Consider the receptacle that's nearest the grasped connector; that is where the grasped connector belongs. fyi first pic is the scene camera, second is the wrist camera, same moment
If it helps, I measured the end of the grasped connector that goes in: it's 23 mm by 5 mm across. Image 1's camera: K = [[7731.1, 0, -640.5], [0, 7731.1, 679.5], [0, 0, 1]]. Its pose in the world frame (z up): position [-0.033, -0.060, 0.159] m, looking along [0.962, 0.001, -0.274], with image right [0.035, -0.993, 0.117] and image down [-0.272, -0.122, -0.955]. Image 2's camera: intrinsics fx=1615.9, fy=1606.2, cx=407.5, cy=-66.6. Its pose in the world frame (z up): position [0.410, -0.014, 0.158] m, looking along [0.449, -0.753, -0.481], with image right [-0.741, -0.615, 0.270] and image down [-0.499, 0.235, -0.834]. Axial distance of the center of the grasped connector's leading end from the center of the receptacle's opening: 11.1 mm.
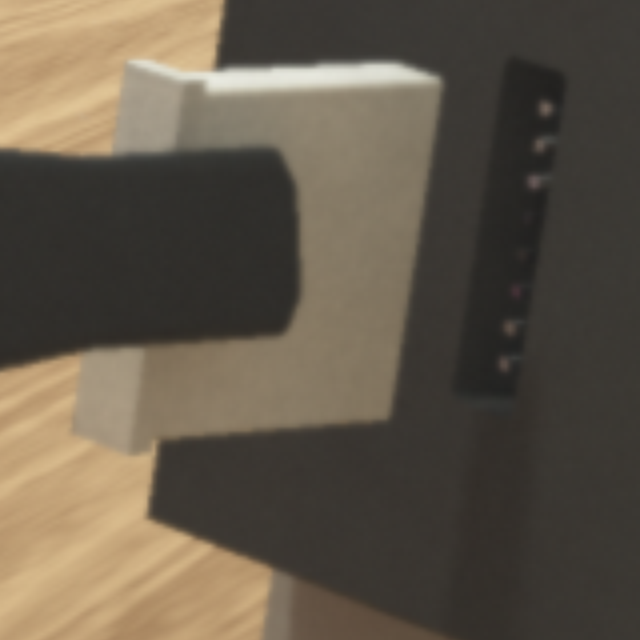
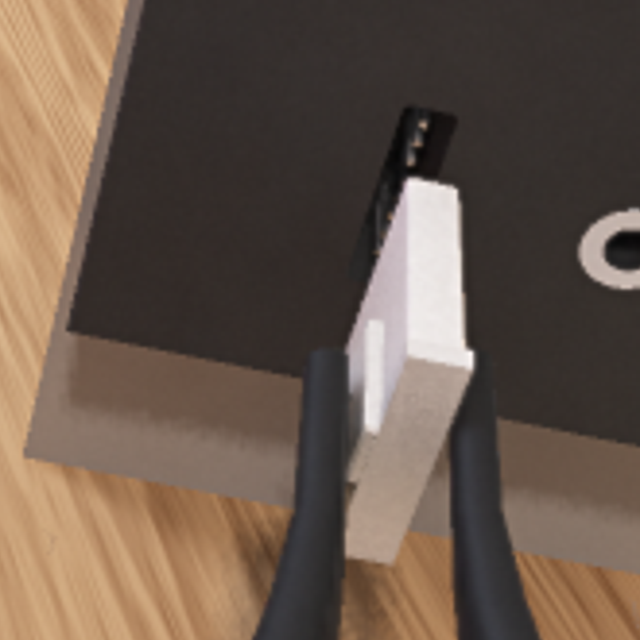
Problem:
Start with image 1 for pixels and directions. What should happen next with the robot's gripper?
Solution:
It's lined up and straight, so guide it straight in.
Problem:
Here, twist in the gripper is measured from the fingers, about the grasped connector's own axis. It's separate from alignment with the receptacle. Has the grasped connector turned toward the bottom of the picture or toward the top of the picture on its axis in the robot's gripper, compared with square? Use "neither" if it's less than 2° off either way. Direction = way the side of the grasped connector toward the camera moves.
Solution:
Down
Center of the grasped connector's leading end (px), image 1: (391, 242)
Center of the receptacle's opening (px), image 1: (508, 238)
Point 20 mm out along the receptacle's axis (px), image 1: (294, 251)
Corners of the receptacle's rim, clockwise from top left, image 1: (506, 54), (568, 73), (511, 421), (450, 399)
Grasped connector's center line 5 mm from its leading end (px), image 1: (337, 245)
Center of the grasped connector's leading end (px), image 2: (400, 271)
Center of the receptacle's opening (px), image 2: (400, 199)
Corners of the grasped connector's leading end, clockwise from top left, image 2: (407, 175), (459, 186), (393, 360), (345, 350)
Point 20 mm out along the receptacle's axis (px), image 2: (399, 338)
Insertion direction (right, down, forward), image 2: [0.00, -0.50, 0.87]
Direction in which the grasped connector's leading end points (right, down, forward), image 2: [0.00, -0.50, 0.87]
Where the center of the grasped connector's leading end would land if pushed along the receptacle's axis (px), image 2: (401, 198)
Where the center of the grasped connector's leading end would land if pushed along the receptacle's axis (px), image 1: (509, 234)
